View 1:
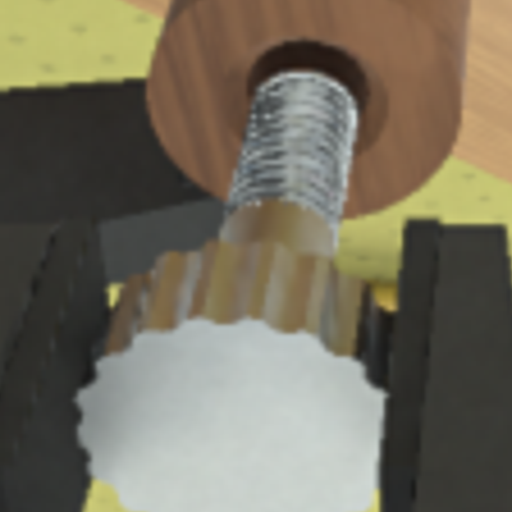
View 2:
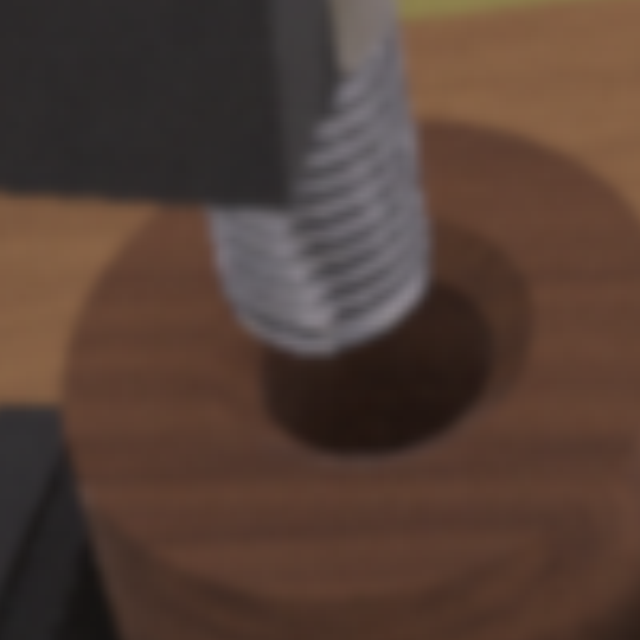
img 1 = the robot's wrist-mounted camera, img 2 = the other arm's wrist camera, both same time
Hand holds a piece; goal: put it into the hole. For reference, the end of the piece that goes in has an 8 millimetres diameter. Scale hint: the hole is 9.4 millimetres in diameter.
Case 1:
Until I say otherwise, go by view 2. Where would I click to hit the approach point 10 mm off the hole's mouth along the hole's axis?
(344, 153)
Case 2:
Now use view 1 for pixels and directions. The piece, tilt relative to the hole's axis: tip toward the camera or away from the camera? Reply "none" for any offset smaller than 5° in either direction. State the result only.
none
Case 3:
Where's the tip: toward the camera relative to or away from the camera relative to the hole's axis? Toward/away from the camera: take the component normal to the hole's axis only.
Toward
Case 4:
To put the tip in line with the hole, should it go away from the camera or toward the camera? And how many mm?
Away, 1.6 mm
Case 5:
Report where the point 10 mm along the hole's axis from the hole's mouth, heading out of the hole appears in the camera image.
(286, 195)
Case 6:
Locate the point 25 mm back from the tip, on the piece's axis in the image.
(249, 379)
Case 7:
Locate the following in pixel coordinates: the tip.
(304, 110)
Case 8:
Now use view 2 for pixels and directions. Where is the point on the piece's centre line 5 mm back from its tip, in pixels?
(313, 186)
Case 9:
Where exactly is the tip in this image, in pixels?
(329, 275)
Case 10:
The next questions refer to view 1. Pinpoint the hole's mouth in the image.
(305, 103)
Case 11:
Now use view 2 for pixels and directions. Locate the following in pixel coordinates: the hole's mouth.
(373, 333)
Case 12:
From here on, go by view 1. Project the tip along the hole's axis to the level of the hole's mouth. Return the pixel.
(309, 87)
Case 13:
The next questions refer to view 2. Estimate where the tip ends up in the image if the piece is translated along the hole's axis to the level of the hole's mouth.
(337, 322)
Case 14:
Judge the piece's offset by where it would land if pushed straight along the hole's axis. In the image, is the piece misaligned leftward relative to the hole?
Yes
